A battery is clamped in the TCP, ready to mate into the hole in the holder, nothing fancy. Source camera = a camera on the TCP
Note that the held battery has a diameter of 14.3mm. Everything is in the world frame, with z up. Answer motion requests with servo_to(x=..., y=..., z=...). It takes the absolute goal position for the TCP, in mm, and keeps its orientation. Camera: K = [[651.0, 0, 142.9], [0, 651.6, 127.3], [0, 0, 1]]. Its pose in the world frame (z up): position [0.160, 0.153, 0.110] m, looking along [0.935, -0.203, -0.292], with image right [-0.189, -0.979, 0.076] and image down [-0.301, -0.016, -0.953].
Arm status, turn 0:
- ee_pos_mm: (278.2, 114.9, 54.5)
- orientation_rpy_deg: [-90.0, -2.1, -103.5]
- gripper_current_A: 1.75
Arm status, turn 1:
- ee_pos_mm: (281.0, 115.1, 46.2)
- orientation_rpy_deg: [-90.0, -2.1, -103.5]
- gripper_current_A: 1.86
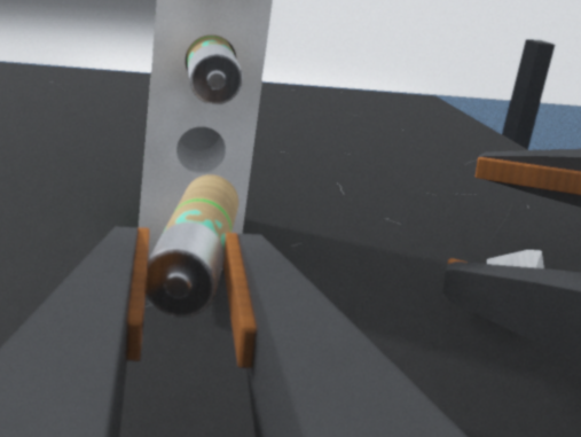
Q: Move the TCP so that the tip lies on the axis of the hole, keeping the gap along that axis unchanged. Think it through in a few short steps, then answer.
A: Now at (281.0, 115.1, 46.2)
Move by (0.3, 1.1, 0.0)
x: 281.0 + 0.3 = 281.3
y: 115.1 + 1.1 = 116.2
z: 46.2 + 0.0 = 46.2
Answer: servo_to(x=281.3, y=116.2, z=46.2)

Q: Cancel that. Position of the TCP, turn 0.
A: (278.2, 114.9, 54.5)
